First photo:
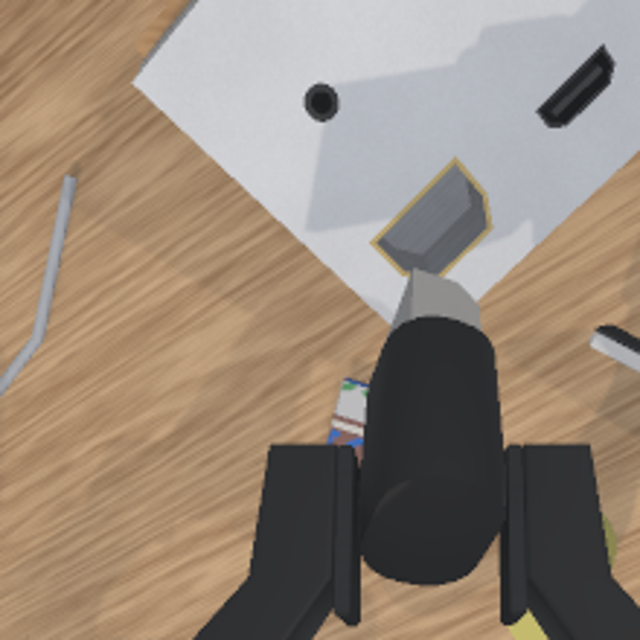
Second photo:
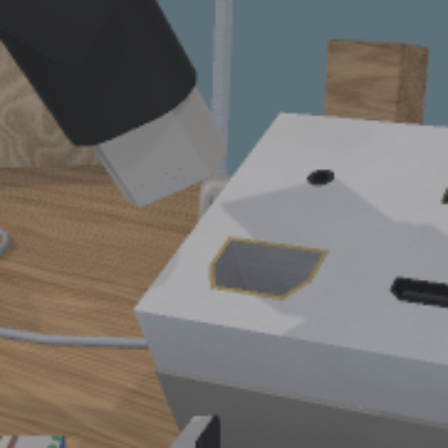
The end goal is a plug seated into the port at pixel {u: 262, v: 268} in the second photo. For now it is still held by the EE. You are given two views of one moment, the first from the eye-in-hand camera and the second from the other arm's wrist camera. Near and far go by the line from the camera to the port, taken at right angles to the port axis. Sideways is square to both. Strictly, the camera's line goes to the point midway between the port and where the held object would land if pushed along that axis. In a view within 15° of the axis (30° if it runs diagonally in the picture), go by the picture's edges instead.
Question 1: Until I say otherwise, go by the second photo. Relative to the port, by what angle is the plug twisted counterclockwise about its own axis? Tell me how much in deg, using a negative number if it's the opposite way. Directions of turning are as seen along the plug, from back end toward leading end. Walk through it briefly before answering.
Across its leading end, its midline runs from (128, 197) to (225, 154)
Matched to the port, that would run from (135, 182) to (219, 169)
So it's rolled about 29° counterclockwise
Answer: 29

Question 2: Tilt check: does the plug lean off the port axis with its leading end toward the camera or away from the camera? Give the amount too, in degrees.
Toward, 8°

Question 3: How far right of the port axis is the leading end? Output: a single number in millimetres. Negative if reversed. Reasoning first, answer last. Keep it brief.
Leading end at (176, 176), port at (262, 268)
Gap along the axis ≈ 23.4 mm
Pushed straight in, it lands at (207, 270)
Its miss has a component of 53.7 px left
Scale that way ≈ 4.98 px/mm
Offset = 53.7 / 4.98 = 10.8 mm
Answer: -10.8

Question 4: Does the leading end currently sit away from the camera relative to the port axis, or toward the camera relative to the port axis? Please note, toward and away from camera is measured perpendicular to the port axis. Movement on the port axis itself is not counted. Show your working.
The second photo: leading end at (176, 176), port at (262, 268)
The first photo: leading end at (430, 325), port at (438, 229)
Let g be the gap along the axis, d the offset away from the second photo's camera, and s the offset to the right in the second photo
s ≈ -10.8 mm
In the second photo it looks 20.5 mm out along the axis: 0.78 g + 0.63 d + 0.02 s = 20.5
In the first photo it looks 12.9 mm out along the axis: 0.35 g - 0.65 d - 0.67 s = 12.9
Solving: g = 23.4 mm, d = 3.9 mm
Answer: Away

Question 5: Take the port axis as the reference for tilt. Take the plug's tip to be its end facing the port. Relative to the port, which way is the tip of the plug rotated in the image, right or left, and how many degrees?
Right, 13 degrees

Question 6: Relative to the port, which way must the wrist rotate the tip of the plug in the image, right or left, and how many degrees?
Left, 13 degrees
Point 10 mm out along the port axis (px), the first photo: (448, 245)
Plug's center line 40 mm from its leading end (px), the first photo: (430, 486)
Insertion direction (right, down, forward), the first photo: [-0.19, -0.57, 0.80]
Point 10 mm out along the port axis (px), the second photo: (252, 229)
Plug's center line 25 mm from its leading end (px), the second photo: (103, 58)
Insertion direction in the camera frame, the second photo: [0.12, 0.70, 0.70]
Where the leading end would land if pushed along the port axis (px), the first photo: (408, 279)

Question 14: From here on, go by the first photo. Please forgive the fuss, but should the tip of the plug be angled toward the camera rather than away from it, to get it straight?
No

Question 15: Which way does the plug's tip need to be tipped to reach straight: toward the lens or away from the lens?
Away from the lens, by 5°.
